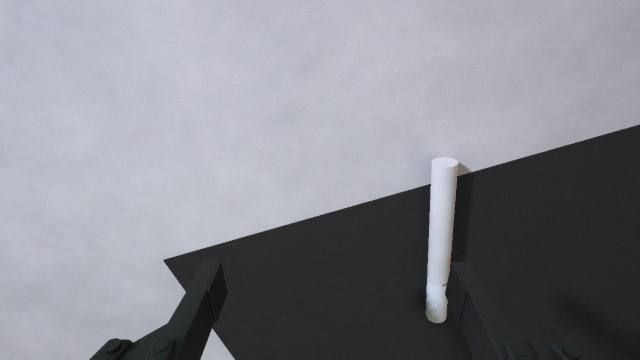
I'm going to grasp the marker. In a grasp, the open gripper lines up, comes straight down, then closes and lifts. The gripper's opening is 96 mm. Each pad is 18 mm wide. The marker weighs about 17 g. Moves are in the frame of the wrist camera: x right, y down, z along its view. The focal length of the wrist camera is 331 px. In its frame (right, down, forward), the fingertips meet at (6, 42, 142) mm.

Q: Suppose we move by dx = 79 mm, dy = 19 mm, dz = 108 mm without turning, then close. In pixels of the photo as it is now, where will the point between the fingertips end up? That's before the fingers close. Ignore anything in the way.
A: (432, 260)

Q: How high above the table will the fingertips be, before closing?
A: 7 mm

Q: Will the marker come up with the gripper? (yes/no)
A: yes
